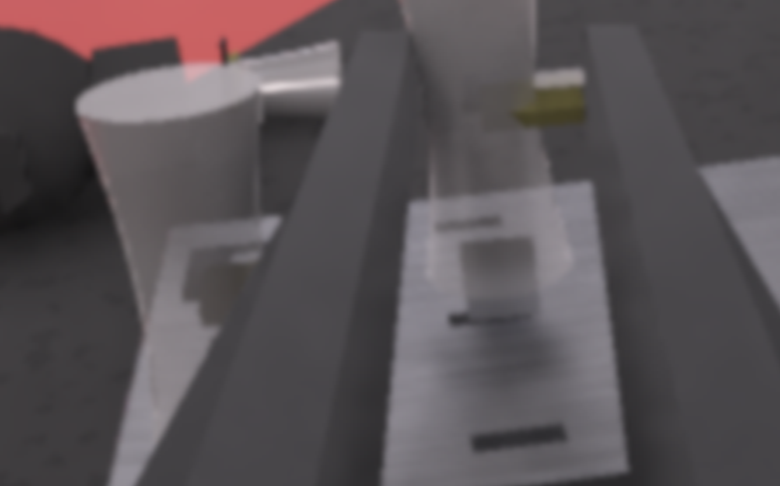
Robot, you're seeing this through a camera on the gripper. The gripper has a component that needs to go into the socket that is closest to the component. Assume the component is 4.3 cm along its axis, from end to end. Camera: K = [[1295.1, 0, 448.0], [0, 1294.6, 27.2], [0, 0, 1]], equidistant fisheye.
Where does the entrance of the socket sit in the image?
(489, 315)

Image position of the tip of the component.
(504, 313)

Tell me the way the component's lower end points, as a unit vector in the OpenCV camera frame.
[0.11, 0.94, 0.32]

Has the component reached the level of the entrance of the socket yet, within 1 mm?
Yes

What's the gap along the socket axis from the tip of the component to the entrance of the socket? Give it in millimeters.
1 mm

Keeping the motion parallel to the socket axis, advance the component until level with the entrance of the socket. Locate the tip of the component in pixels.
(505, 319)

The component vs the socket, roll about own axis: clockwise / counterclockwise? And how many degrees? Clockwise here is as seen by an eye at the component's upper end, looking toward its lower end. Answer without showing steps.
7° clockwise

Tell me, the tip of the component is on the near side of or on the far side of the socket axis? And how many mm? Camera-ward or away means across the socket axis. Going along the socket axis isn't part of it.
1 mm to the near side

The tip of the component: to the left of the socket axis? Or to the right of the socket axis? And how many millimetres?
2 mm right

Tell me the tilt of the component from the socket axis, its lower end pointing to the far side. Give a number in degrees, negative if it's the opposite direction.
2

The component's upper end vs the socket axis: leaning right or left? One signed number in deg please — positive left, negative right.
2

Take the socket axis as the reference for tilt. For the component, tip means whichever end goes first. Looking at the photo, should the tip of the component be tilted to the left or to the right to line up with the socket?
To the left.

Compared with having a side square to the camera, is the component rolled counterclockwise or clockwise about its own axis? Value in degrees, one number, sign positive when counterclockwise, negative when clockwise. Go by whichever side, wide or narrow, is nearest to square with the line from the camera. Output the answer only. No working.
-3
